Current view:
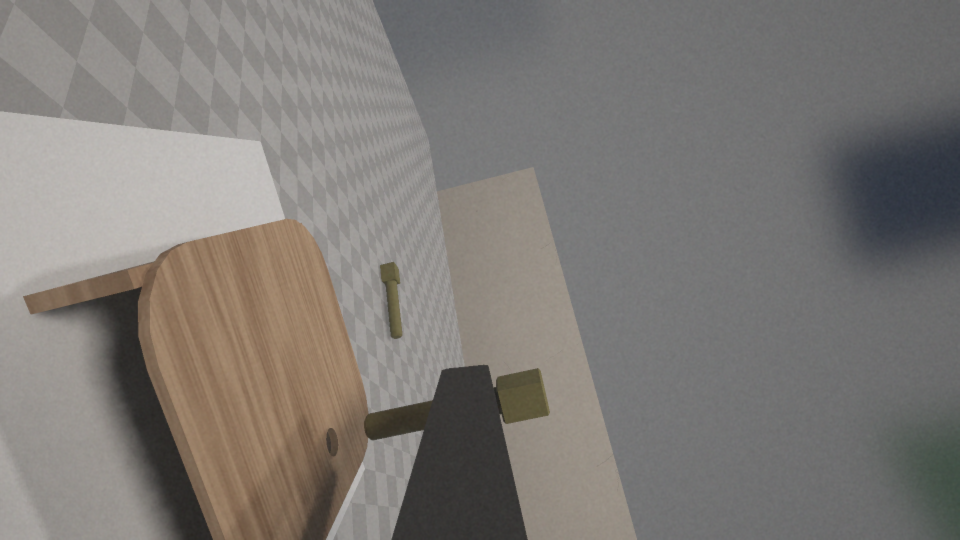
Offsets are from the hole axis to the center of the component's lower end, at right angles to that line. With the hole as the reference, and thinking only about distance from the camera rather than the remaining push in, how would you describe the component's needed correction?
Closer to the camera
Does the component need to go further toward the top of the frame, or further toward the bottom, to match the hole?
Further toward the bottom
